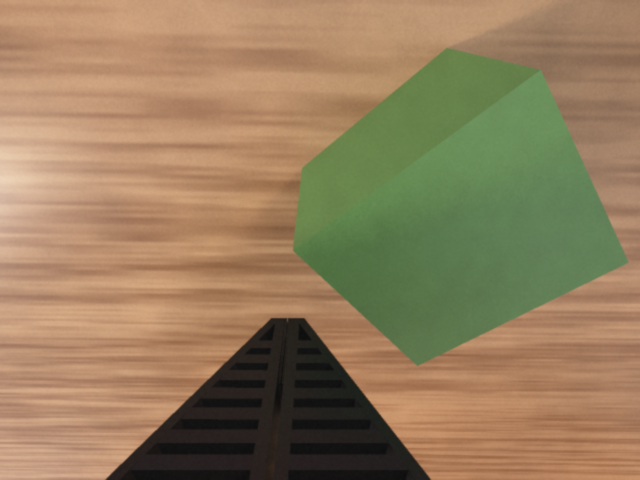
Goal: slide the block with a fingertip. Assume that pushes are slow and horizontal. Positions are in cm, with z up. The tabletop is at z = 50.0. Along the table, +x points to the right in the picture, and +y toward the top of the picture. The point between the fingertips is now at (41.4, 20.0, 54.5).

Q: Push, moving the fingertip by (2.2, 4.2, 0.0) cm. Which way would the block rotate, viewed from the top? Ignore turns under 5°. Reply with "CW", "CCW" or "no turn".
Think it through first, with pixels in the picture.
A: The push goes from (288, 333) to (361, 229).
In the picture, it goes mostly up.
The center of mass is at (432, 205). Projected to the push's height, it's at (448, 232).
The push's line passes left of the center of mass.
Pushing up, left of the center of mass, turns it clockwise.
Answer: CW

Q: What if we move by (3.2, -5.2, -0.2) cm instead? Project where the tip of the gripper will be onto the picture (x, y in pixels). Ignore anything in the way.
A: (369, 414)

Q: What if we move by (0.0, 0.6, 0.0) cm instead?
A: (287, 320)
